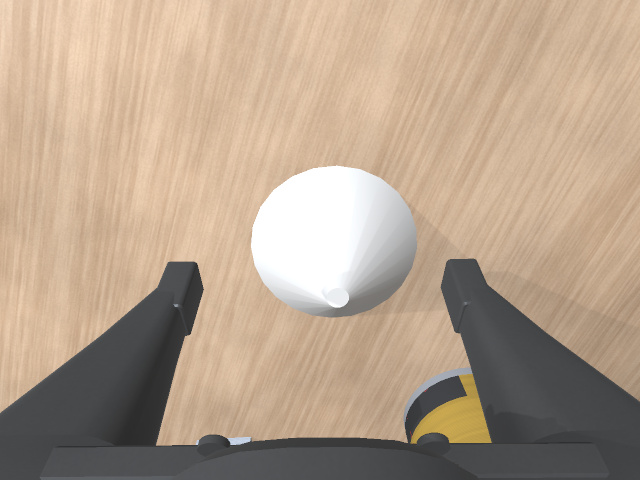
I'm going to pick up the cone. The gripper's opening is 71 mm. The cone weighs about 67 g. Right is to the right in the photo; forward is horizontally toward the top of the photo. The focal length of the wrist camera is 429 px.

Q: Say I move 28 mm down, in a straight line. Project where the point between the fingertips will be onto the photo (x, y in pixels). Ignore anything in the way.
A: (321, 237)

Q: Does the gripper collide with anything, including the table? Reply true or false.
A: false

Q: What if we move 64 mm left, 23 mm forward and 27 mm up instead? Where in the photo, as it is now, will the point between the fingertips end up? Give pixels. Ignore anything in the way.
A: (27, 237)

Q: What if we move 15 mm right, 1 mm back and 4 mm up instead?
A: (374, 285)
